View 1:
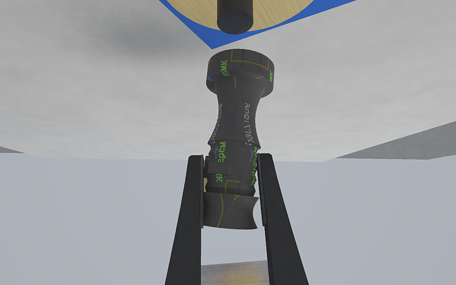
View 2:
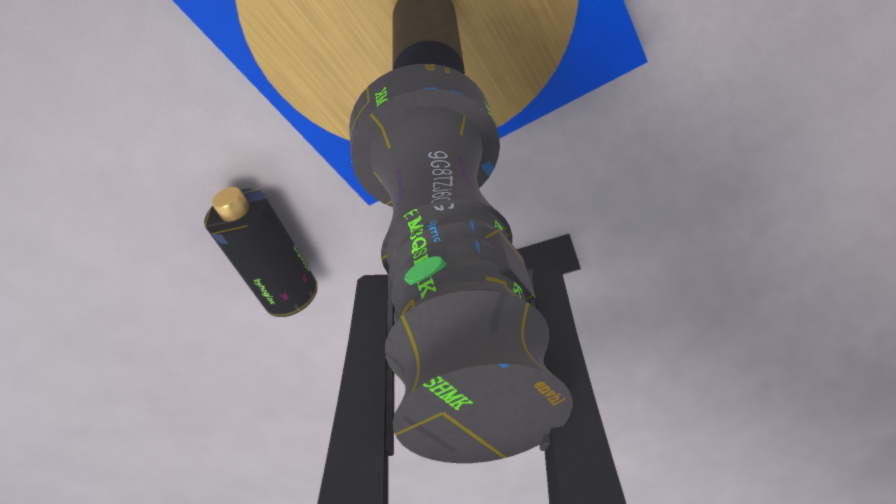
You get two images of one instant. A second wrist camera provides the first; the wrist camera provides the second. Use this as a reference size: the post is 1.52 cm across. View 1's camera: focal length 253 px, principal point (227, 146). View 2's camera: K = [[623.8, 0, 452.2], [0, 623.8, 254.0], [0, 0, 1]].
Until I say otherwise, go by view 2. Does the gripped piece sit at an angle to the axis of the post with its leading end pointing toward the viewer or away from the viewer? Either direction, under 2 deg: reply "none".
none
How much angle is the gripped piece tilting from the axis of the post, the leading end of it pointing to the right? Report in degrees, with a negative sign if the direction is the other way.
-5
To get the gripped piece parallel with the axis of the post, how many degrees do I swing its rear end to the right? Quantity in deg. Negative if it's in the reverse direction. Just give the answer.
-5
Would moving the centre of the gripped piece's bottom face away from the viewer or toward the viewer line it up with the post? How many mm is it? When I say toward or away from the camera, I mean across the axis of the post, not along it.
0.6 mm away
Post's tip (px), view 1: (235, 23)
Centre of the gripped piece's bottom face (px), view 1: (241, 67)
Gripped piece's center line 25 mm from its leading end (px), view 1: (235, 127)
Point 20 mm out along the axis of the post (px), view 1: (235, 66)
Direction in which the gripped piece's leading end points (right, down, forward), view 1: [0.09, -0.98, 0.20]
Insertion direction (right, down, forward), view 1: [0.00, -0.98, 0.20]
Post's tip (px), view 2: (428, 74)
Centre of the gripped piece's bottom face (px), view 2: (420, 127)
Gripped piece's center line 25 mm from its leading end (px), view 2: (440, 217)
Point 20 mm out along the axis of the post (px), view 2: (433, 129)
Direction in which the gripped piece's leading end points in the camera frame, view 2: [-0.16, -0.71, 0.69]
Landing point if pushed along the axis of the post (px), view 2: (417, 72)
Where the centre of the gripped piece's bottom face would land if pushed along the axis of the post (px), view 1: (240, 23)
